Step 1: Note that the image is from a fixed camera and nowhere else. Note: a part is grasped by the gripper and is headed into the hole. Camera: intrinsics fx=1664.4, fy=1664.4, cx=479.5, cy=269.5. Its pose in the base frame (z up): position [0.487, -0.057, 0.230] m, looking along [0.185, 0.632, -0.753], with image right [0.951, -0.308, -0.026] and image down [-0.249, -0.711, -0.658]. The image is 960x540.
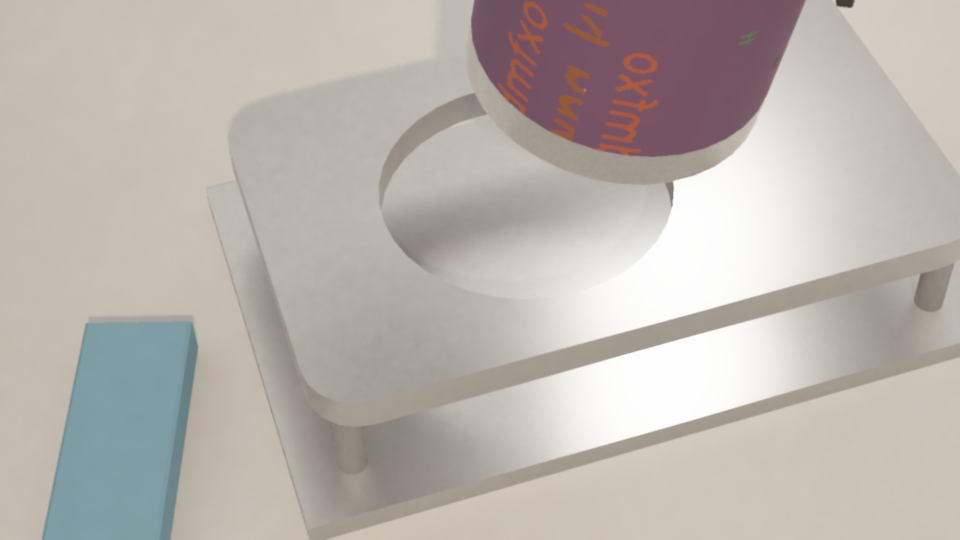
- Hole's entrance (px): [526, 185]
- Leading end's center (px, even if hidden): [611, 77]
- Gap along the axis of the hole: 18.0 mm
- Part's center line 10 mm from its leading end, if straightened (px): [613, 30]
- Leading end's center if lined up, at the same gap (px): [525, 108]

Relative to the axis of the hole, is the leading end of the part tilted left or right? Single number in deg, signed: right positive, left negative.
-9.8

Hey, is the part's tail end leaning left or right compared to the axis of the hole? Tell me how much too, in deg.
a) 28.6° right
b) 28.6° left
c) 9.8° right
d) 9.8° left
c

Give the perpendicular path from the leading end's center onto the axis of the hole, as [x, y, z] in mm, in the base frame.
[-15.7, -2.3, 0.0]

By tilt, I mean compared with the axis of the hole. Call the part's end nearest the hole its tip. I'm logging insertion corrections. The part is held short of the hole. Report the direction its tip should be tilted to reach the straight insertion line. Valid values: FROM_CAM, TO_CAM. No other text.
TO_CAM

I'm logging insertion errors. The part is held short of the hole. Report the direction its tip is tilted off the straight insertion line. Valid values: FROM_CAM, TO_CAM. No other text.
FROM_CAM

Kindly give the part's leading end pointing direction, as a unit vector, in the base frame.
[-0.14, 0.12, -0.98]

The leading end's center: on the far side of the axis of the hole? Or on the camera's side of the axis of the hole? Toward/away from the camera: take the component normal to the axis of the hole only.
Far side

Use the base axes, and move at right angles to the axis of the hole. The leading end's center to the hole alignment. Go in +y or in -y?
-y

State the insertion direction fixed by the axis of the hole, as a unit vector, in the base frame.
[0.00, 0.00, -1.00]
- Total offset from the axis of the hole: 15.9 mm
